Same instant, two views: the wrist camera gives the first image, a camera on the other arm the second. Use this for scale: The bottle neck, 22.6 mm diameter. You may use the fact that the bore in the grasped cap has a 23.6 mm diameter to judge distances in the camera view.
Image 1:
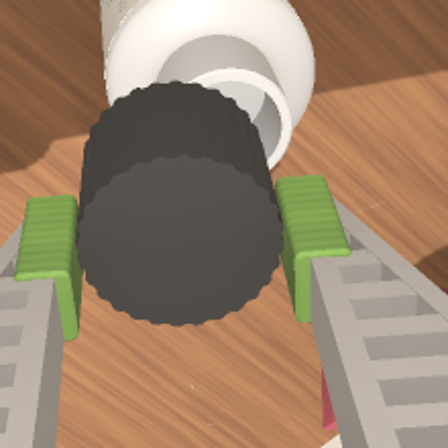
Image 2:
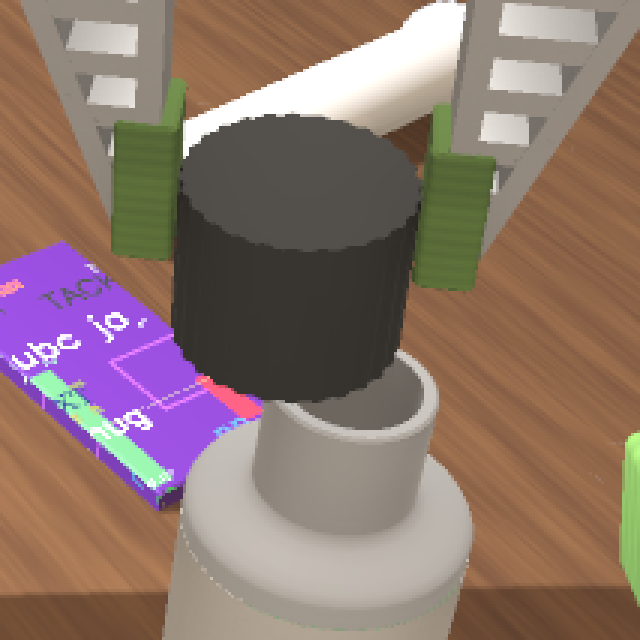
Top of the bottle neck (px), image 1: [227, 131]
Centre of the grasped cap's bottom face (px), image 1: [173, 162]
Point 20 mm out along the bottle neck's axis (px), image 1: [247, 189]
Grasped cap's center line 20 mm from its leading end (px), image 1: [179, 232]
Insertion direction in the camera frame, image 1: [-0.06, -0.44, 0.89]
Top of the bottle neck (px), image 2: [353, 384]
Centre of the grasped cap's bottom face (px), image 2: [285, 327]
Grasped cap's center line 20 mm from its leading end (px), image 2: [298, 200]
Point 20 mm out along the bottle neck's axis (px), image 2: [379, 260]
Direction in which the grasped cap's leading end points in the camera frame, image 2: [-0.02, 0.77, 0.64]
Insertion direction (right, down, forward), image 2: [-0.08, 0.78, 0.62]
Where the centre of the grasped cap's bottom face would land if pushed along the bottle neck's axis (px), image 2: [276, 375]
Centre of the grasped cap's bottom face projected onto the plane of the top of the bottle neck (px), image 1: [169, 140]

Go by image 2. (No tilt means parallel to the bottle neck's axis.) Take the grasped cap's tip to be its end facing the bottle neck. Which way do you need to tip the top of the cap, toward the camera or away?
away

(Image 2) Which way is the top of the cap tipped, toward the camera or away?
toward

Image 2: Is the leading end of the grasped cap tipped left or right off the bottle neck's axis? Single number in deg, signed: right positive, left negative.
3

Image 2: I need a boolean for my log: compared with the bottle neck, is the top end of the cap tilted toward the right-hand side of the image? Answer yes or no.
no

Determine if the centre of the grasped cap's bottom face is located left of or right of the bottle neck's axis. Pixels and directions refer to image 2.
Left

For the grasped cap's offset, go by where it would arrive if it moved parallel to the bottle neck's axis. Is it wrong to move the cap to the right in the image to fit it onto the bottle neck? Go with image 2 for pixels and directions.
No

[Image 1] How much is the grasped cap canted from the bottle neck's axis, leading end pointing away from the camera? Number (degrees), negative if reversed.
-2

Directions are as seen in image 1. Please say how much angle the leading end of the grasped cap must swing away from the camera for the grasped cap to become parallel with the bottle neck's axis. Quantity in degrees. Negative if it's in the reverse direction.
2
